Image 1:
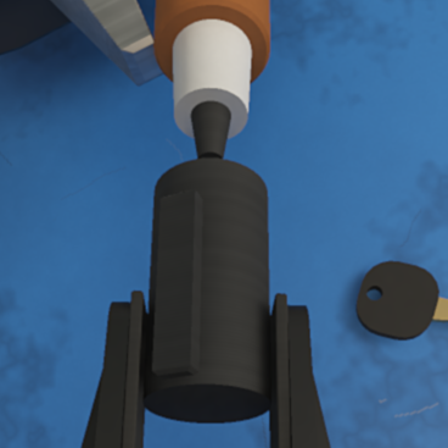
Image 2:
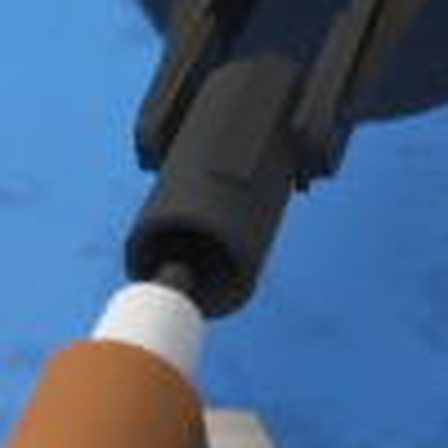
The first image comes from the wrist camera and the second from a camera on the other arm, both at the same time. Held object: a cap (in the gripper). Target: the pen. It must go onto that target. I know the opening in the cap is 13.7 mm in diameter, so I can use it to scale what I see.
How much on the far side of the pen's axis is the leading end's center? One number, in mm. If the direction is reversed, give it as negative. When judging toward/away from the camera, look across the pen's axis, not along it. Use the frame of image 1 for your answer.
3
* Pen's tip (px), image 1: [210, 160]
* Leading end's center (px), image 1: [211, 194]
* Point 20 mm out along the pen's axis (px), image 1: [208, 278]
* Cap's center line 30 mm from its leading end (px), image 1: [207, 380]
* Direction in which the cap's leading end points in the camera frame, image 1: [0.01, -0.95, 0.33]
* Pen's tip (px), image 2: [176, 276]
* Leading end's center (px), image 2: [187, 269]
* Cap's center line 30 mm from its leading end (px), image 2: [248, 130]
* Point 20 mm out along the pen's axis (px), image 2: [220, 176]
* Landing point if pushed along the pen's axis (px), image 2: [177, 292]
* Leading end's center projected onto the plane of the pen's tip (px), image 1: [211, 171]
